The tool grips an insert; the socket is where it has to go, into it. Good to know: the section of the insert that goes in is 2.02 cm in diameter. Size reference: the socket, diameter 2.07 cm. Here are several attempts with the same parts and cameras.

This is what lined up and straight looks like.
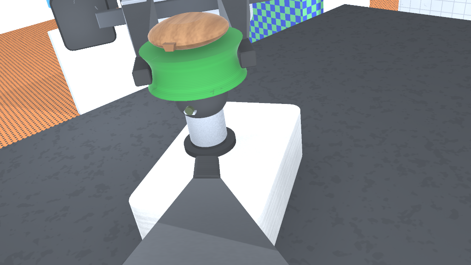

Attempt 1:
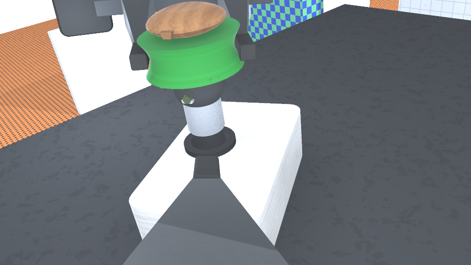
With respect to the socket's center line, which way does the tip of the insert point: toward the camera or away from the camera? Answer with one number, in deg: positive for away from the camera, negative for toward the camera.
0
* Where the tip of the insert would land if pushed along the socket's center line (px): (208, 134)
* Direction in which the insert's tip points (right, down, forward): [0.13, 0.84, 0.52]
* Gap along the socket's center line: 5.2 mm

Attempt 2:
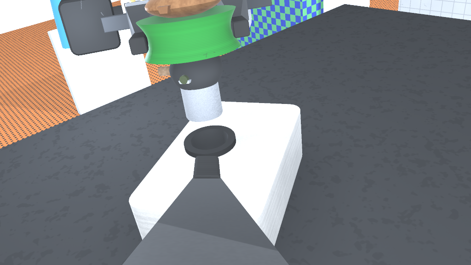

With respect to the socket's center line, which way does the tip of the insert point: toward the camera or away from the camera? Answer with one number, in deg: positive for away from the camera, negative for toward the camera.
-8
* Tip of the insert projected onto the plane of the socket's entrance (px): (208, 132)
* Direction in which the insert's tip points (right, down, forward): [0.14, 0.91, 0.40]
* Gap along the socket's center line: 11.2 mm

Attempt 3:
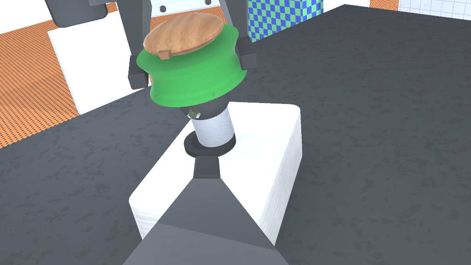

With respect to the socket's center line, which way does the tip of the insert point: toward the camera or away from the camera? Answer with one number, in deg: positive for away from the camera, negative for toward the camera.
2
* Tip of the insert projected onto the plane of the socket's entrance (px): (217, 138)
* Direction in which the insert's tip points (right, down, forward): [0.23, 0.80, 0.56]
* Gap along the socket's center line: 1.3 mm

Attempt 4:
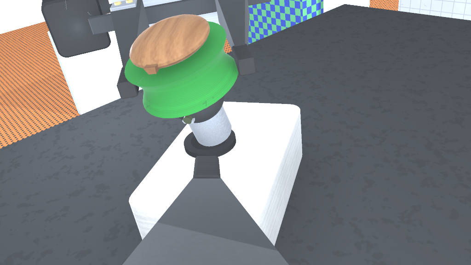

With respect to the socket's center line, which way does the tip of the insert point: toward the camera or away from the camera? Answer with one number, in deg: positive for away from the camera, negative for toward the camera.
9
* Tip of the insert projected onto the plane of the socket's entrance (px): (215, 137)
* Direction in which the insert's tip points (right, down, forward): [0.30, 0.69, 0.65]
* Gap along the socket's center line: 3.0 mm

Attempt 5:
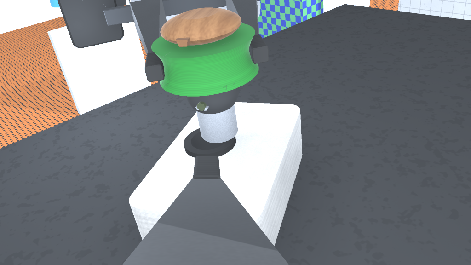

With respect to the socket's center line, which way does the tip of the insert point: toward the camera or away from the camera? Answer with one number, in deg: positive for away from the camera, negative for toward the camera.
0
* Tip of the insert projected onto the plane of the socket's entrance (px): (220, 136)
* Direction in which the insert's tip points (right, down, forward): [0.13, 0.84, 0.52]
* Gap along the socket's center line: 2.1 mm

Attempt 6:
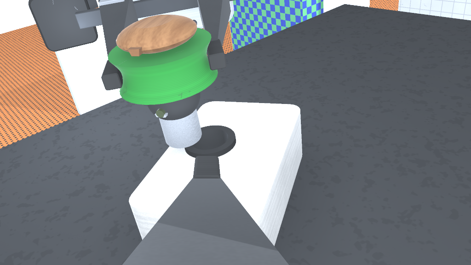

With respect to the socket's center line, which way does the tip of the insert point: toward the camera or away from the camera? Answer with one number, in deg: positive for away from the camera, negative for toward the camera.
1
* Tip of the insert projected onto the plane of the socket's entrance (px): (184, 140)
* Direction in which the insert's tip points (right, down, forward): [0.14, 0.83, 0.54]
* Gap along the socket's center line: 1.7 mm

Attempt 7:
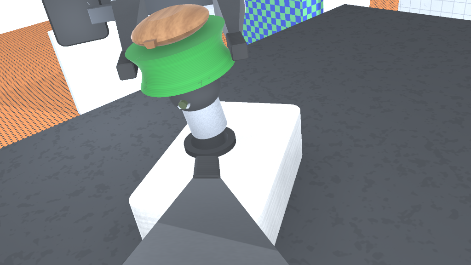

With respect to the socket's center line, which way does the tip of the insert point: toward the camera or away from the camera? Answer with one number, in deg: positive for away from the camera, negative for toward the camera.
0
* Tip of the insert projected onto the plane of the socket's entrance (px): (211, 136)
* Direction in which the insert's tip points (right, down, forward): [0.27, 0.81, 0.53]
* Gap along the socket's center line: 5.3 mm
